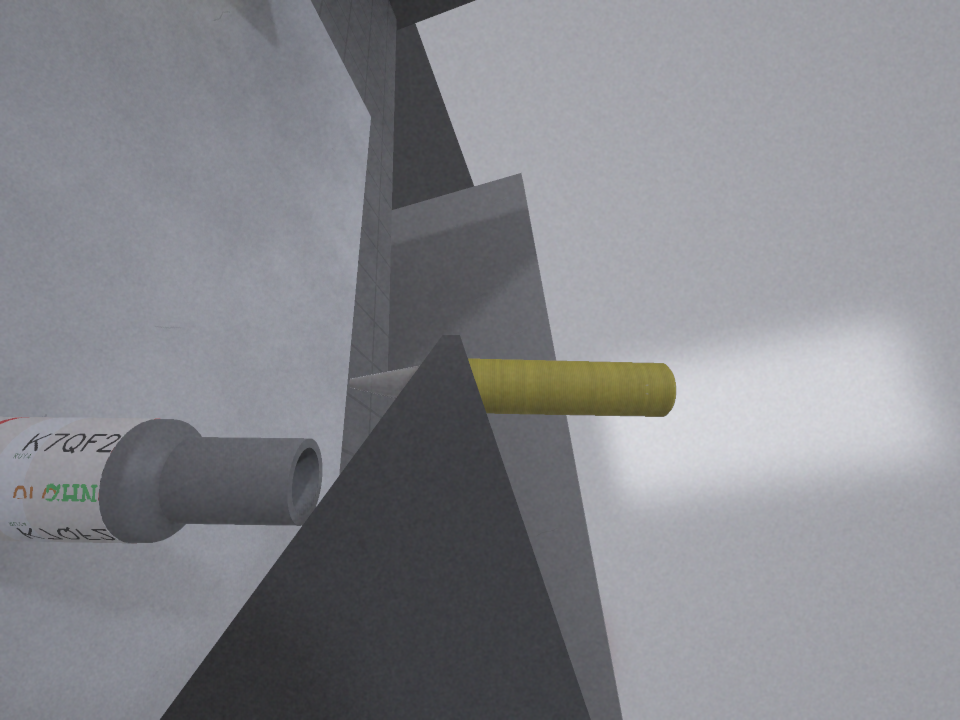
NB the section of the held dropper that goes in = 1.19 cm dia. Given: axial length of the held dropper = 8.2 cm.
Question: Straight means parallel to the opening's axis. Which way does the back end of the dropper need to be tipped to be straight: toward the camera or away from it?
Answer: The back end needs to be tipped toward the camera.
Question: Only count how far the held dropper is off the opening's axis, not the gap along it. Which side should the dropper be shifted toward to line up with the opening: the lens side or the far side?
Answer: the lens side
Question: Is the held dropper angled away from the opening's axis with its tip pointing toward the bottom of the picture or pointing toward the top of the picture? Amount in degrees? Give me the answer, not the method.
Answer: 0°
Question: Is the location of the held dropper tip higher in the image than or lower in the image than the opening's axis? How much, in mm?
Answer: Higher, 21.7 mm
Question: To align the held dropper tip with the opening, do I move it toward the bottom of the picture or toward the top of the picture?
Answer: Down
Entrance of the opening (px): [306, 480]
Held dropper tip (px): [350, 383]
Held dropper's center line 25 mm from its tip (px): [447, 385]
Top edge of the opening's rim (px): [308, 447]
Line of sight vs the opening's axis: 68°
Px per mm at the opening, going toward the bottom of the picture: 5.2
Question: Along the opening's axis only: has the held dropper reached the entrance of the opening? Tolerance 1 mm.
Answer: Yes
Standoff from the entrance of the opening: 0.2 mm
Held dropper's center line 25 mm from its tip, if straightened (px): [447, 384]
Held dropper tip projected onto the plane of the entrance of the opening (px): [349, 383]
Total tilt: 3°
